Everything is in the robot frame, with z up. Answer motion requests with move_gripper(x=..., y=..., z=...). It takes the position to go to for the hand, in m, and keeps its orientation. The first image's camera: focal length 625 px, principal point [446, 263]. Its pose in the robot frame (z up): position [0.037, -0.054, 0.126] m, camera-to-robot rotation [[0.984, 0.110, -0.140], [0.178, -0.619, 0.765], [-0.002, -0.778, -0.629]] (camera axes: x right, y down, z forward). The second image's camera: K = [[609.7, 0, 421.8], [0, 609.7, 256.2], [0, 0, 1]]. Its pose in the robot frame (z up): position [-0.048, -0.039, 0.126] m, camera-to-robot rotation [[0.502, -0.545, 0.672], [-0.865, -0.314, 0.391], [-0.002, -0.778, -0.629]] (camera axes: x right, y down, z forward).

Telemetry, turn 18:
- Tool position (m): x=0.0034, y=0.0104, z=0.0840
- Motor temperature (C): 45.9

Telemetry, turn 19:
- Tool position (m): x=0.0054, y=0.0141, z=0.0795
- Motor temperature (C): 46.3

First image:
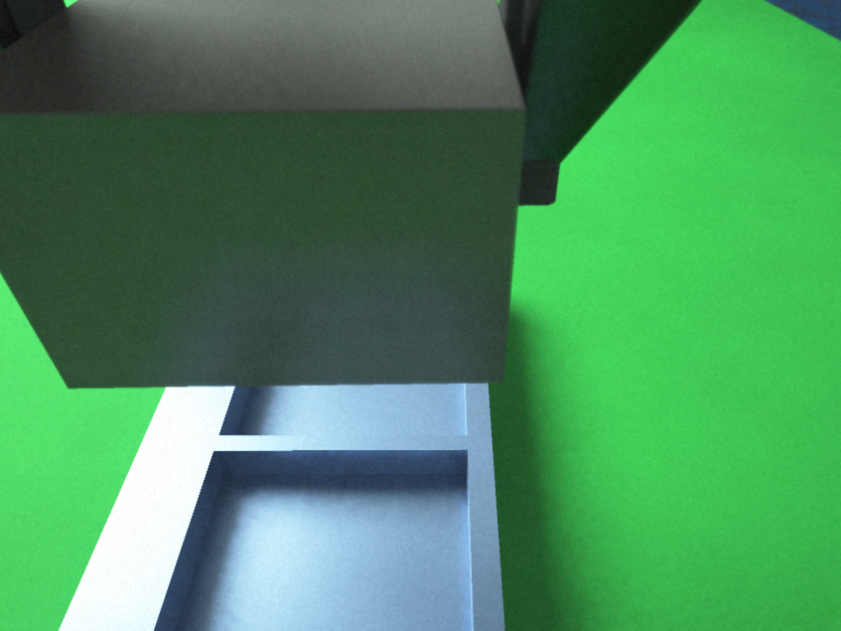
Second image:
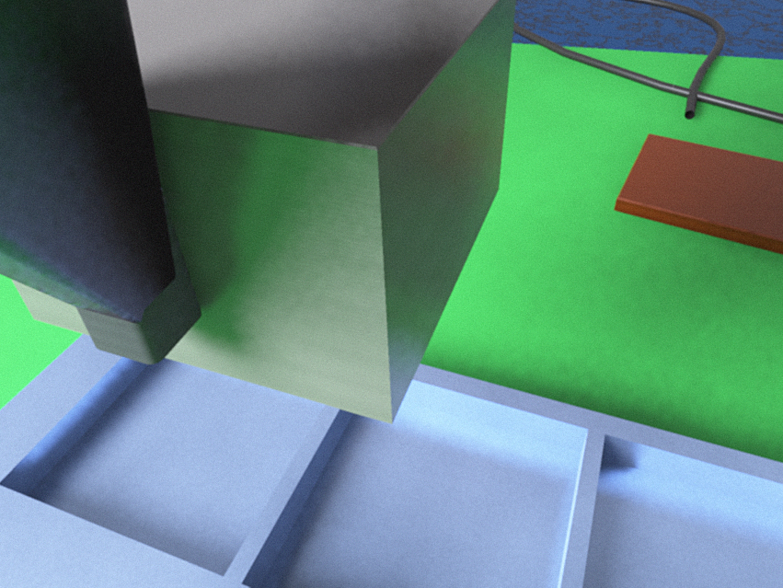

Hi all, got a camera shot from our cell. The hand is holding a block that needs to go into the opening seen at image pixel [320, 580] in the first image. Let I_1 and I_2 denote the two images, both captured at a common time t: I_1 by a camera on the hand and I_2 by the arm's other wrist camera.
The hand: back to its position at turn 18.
move_gripper(x=0.0034, y=0.0104, z=0.0840)
